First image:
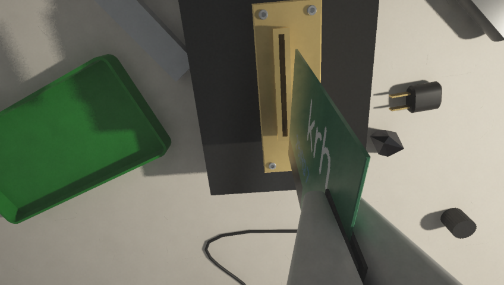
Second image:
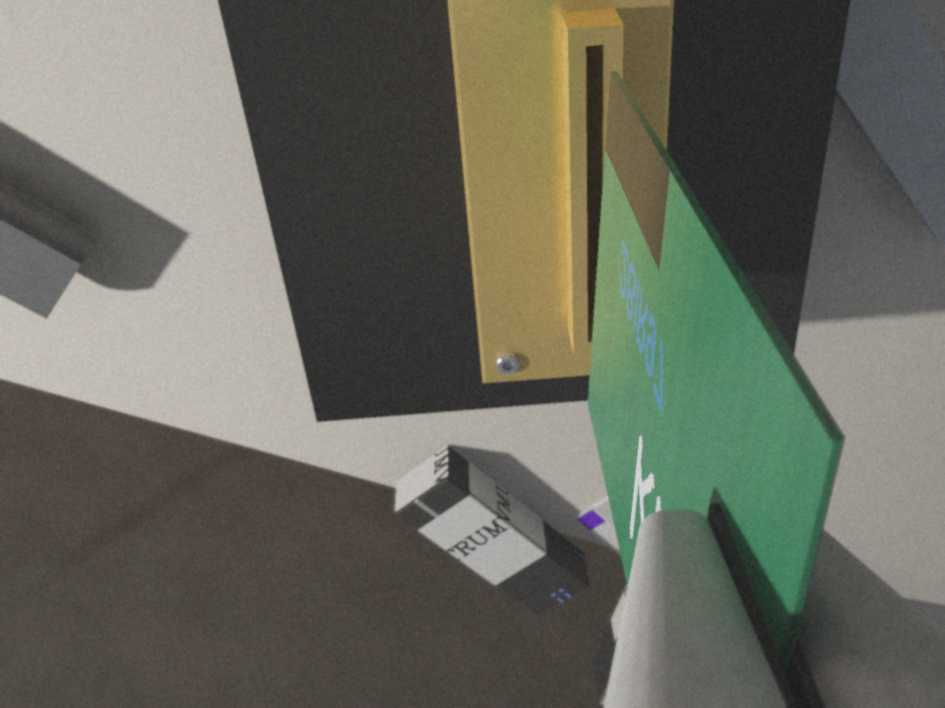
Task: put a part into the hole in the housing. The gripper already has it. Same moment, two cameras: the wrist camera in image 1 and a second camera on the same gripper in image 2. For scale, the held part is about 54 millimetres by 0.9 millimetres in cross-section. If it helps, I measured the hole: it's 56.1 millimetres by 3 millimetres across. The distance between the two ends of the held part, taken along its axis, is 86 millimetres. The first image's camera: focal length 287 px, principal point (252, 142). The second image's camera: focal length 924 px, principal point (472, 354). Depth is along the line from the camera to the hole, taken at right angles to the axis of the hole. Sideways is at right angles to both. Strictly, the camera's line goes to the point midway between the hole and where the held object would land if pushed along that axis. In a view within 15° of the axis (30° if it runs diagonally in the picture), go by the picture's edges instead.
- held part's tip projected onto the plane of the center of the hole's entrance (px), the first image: (287, 95)
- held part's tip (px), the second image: (600, 253)
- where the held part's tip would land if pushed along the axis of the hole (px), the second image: (583, 190)
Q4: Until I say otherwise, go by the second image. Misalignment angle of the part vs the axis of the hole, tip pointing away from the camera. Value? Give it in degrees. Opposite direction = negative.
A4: 6
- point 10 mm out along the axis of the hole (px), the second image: (603, 237)
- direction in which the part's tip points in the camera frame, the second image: [-0.01, -0.50, 0.86]
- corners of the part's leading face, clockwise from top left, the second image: (609, 81), (616, 81), (593, 396), (588, 396)
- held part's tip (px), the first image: (292, 106)
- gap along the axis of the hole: 21.1 mm
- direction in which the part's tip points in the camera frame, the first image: [-0.01, -0.50, 0.86]
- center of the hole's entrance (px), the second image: (595, 209)
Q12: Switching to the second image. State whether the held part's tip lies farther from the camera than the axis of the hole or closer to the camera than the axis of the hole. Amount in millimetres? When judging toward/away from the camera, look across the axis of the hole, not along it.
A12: 4.0 mm closer
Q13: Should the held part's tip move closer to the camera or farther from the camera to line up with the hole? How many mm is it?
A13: 4.0 mm farther
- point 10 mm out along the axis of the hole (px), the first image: (285, 93)
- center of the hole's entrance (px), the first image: (283, 89)
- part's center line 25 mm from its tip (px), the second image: (627, 333)
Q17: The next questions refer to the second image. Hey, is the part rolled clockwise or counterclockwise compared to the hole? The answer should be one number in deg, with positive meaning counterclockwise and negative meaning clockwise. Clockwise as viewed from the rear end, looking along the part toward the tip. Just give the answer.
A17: -4
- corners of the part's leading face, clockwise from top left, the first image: (295, 52), (297, 52), (289, 151), (288, 151)
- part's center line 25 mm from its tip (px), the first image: (300, 130)
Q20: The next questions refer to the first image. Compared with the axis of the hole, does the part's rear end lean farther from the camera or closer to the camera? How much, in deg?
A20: 6 degrees farther
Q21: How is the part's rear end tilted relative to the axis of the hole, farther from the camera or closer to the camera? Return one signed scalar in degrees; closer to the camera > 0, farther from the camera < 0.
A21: -6
